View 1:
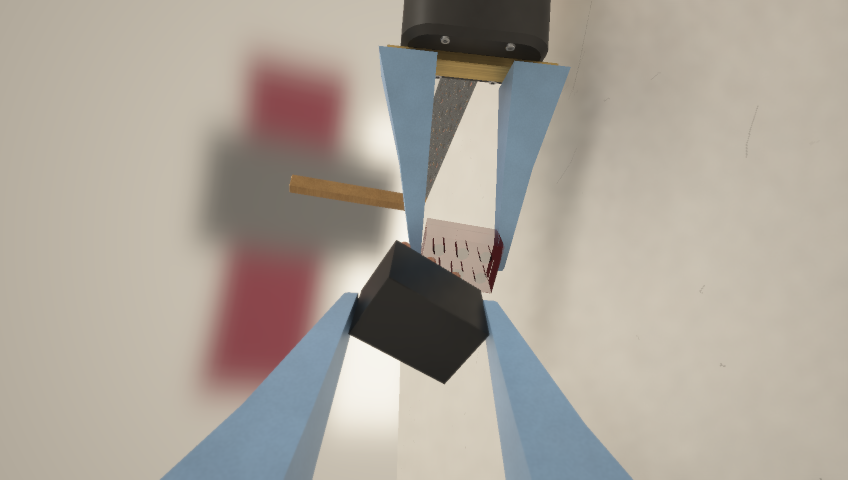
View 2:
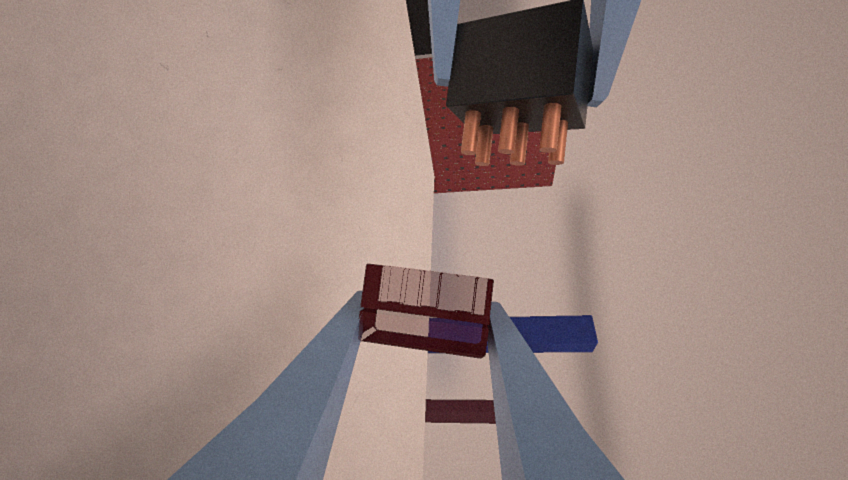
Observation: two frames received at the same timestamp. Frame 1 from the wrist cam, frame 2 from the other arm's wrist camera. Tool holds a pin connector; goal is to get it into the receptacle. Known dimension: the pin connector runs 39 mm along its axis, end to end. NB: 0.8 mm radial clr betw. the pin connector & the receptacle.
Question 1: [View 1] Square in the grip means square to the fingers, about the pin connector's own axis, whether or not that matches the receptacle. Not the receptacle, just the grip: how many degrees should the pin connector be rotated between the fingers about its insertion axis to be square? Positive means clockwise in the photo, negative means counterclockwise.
-30°
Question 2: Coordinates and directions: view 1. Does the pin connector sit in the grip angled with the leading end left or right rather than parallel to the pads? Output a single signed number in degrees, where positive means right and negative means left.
0
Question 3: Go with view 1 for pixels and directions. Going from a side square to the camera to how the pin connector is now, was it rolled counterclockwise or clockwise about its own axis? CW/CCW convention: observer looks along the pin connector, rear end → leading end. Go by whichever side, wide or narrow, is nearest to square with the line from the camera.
Clockwise
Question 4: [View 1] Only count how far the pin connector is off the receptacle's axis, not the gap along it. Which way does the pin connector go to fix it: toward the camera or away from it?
Away from the camera, 17.6 mm.
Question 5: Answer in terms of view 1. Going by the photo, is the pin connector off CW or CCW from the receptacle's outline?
It's off 24° CW.
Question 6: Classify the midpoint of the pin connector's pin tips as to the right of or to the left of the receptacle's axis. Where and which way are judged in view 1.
Left
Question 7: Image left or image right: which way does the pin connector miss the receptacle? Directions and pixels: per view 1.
Image left
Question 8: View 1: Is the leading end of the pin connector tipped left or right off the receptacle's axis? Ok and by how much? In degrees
0 degrees
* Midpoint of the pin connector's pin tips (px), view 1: [421, 273]
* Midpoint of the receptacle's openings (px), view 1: [460, 265]
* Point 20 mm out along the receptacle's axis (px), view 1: [462, 285]
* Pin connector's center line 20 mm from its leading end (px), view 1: [420, 300]
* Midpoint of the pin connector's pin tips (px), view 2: [512, 157]
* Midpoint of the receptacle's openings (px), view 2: [432, 271]
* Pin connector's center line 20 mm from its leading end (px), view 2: [519, 95]
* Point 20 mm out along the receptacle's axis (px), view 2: [439, 213]
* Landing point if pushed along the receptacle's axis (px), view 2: [498, 279]
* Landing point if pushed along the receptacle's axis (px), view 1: [423, 235]
